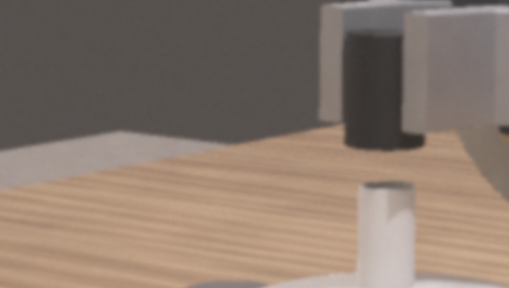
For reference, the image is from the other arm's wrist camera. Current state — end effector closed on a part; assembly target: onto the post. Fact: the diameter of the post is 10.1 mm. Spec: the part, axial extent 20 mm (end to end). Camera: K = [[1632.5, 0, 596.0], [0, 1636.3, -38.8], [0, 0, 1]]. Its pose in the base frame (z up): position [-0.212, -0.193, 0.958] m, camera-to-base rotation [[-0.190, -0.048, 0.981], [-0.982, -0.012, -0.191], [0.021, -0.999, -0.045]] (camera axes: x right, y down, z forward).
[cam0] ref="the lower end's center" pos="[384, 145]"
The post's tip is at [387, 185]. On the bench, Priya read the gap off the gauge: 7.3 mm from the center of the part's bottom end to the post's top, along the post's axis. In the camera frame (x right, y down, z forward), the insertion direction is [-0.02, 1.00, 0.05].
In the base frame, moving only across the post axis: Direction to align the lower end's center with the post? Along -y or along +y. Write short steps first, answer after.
Move right ≈ 0.6 mm, along [-0.07, -1.00, 0.00]
Move farther from the camera ≈ 0.7 mm, along [1.00, -0.07, 0.00]
y: 0.6 × -1.0 + 0.7 × -0.07 = -0.6 mm
=> -y
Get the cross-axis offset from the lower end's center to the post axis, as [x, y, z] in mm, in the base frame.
[0.7, -0.6, 0.0]
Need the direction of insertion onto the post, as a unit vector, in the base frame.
[0.00, 0.00, -1.00]
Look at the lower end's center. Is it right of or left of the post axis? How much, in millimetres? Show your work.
Lower end at [384, 145], post at [387, 185]
Gap along the axis ≈ 7.3 mm
Pushed straight on, it lands at [383, 186]
Its miss has a component of 3.4 px left
Scale that way ≈ 5.65 px/mm
Offset = 3.4 / 5.65 = 0.6 mm
=> left, 0.6 mm
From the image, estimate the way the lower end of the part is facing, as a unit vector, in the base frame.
[0.00, 0.01, -1.00]
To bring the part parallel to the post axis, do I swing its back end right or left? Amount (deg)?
left, 1 degree
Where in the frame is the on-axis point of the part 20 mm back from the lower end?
[387, 33]
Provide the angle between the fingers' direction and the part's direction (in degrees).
89 degrees
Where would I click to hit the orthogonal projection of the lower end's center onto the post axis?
[387, 144]
